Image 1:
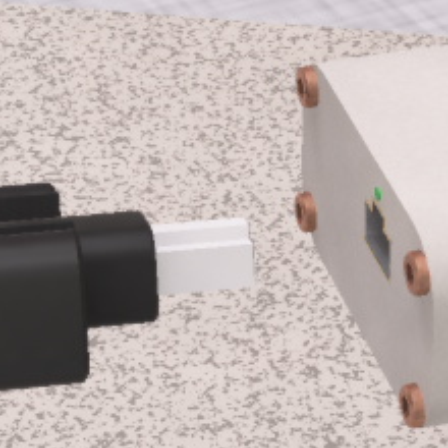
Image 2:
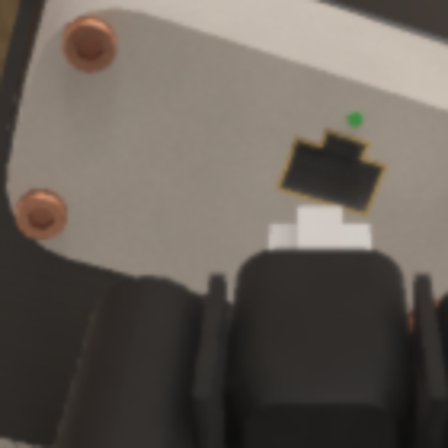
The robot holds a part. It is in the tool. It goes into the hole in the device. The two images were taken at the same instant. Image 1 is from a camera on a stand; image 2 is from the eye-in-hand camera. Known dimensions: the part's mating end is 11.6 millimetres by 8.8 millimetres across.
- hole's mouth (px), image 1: [377, 240]
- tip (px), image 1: [248, 256]
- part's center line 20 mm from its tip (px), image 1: [116, 268]
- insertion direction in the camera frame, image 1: [0.96, -0.13, 0.25]
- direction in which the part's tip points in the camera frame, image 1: [0.98, -0.08, 0.16]
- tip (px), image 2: [320, 248]
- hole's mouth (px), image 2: [331, 177]
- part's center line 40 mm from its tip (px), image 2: [320, 431]
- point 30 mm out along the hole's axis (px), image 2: [360, 290]
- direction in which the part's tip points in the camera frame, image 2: [0.00, -0.53, 0.85]
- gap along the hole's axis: 19 mm
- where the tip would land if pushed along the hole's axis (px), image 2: [305, 180]
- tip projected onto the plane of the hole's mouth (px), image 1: [371, 237]

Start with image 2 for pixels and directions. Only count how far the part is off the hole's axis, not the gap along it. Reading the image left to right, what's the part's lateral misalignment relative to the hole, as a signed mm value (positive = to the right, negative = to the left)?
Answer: -3 mm

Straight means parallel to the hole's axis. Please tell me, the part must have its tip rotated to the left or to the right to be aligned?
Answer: To the left.

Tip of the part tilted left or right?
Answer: Right

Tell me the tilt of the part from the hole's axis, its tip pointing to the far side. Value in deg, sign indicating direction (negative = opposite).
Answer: +3

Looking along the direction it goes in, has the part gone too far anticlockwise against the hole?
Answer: Yes

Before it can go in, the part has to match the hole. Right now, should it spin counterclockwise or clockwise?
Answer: clockwise
